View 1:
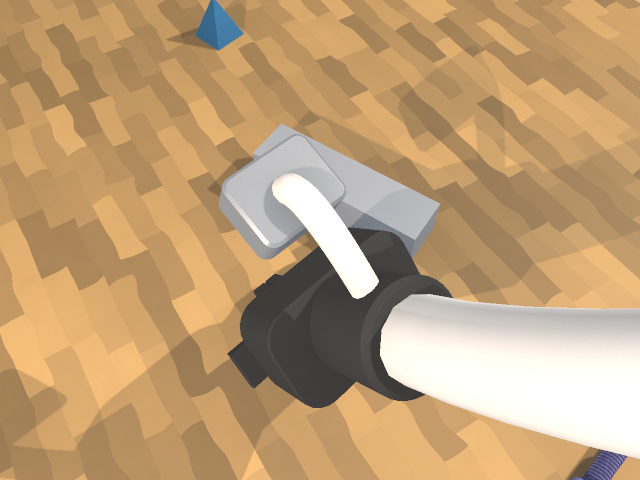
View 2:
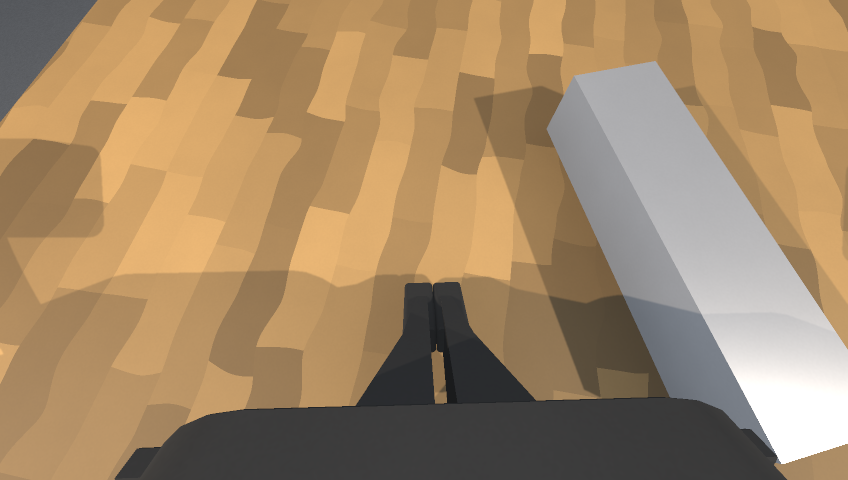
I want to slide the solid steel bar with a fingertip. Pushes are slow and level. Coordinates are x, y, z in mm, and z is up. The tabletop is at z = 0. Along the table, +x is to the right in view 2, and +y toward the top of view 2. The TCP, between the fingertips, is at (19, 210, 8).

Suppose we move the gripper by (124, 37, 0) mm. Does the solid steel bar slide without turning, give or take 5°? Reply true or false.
false

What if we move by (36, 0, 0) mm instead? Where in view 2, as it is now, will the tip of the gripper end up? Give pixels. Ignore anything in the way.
(529, 293)
